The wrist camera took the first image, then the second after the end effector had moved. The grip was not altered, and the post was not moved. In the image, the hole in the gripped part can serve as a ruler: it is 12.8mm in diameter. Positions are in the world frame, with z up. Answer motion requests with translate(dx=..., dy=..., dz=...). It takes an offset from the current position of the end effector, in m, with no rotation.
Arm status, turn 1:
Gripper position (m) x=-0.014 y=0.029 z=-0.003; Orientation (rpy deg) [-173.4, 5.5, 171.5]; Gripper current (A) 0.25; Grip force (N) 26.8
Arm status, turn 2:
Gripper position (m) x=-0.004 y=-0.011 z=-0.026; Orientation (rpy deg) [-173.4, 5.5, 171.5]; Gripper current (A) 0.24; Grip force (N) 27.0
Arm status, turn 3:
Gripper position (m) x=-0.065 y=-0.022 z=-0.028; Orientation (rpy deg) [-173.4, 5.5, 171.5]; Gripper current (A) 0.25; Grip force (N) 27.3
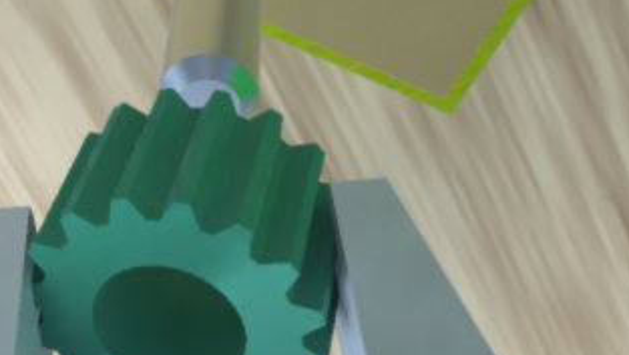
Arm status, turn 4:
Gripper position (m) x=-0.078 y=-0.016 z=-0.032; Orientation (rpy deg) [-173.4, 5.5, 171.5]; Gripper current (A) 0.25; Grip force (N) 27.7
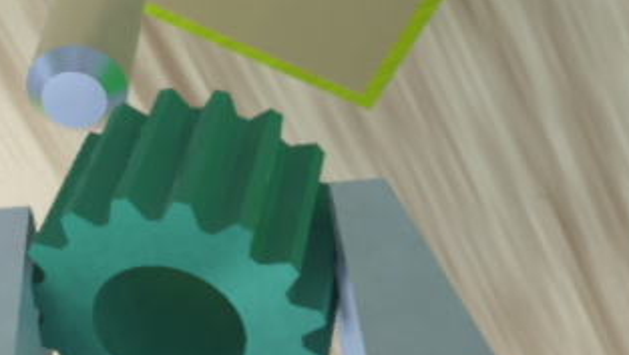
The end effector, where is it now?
x=-0.078 y=-0.016 z=-0.032

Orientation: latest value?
[-173.4, 5.5, 171.5]

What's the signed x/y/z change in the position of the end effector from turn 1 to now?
x=-0.064 y=-0.045 z=-0.029
